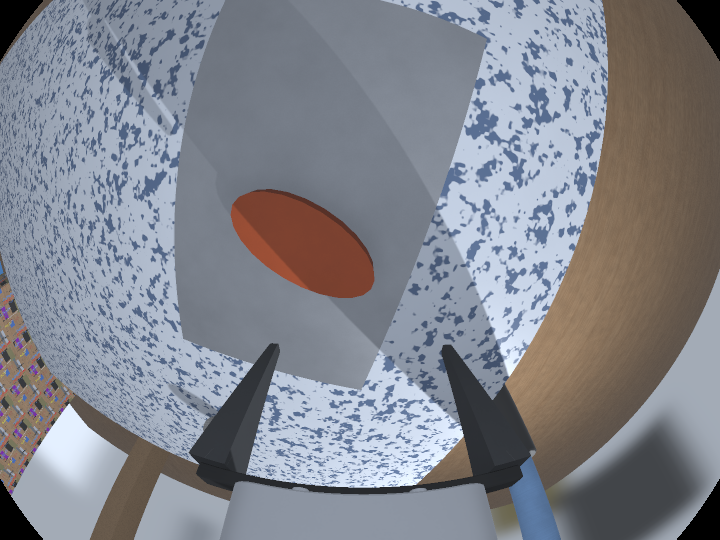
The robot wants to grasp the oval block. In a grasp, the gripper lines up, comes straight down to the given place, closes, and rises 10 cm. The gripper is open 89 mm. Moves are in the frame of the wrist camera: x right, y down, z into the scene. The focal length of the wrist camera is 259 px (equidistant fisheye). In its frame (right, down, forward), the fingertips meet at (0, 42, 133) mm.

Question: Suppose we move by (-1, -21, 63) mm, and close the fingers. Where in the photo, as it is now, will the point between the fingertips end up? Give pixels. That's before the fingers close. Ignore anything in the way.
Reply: (359, 298)

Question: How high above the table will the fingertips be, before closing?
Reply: 9 mm

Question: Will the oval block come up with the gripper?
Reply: No

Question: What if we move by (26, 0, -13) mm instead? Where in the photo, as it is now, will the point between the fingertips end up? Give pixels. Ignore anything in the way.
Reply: (414, 357)

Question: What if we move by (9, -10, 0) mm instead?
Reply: (377, 332)

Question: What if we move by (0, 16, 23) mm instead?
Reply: (360, 363)

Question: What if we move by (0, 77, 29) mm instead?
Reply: (360, 434)
